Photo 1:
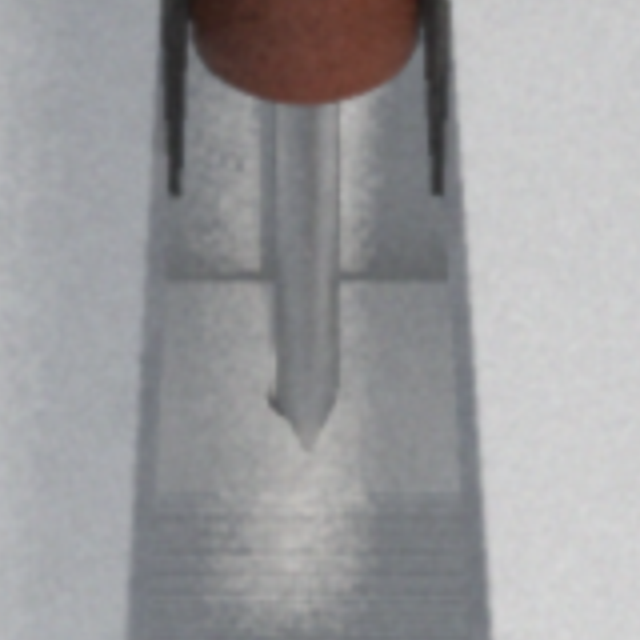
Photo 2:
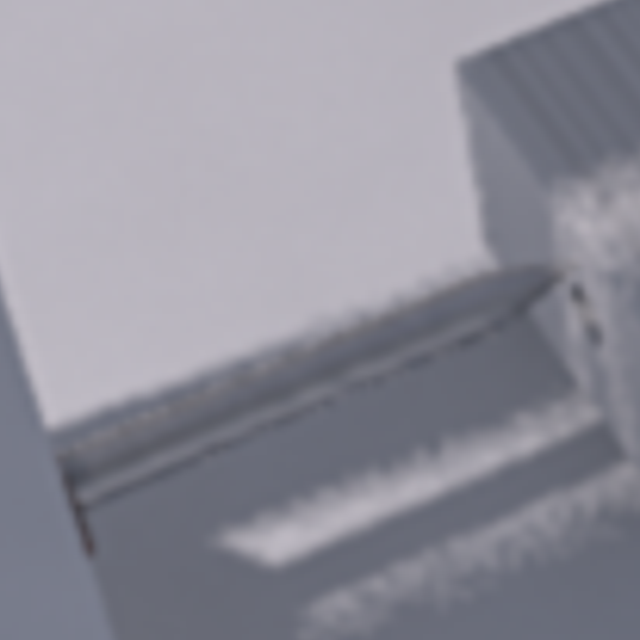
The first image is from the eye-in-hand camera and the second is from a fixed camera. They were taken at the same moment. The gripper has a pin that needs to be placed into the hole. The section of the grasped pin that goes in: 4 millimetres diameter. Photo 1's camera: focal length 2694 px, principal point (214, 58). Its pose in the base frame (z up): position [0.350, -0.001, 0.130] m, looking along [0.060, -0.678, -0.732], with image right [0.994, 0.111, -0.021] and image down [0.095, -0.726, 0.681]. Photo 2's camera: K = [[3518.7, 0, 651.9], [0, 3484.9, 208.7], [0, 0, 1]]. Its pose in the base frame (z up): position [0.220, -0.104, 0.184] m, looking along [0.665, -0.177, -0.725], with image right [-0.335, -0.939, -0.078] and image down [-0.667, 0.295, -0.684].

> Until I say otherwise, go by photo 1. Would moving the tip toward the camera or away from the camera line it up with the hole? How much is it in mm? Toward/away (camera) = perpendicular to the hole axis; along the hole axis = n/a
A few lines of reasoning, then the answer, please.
Photo 1: tip at (307, 450), hole at (300, 394)
Photo 2: tip at (575, 263), hole at (587, 316)
Let g be the gap along the axis, d the offset away from photo 1's camera, and s the offset to the right in photo 1
s ≈ 0.4 mm
In photo 1 it looks -3.6 mm out along the axis: 0.64 g + 0.77 d = -3.6
In photo 2 it looks -0.7 mm out along the axis: 0.97 g + 0.18 d + 0.15 s = -0.7
Solving: g = 0.1 mm, d = -4.8 mm
Final answer: away, 4.8 mm
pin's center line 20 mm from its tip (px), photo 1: (306, 239)
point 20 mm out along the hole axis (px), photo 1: (299, 183)
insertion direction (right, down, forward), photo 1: [0.03, 0.73, 0.68]
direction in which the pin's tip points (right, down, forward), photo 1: [0.03, 0.73, 0.68]
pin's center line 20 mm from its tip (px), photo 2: (290, 386)
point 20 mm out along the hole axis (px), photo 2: (307, 438)
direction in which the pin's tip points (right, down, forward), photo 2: [0.88, -0.38, 0.27]
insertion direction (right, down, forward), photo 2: [0.88, -0.38, 0.27]
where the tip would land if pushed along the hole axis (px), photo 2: (577, 263)
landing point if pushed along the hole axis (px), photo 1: (307, 451)
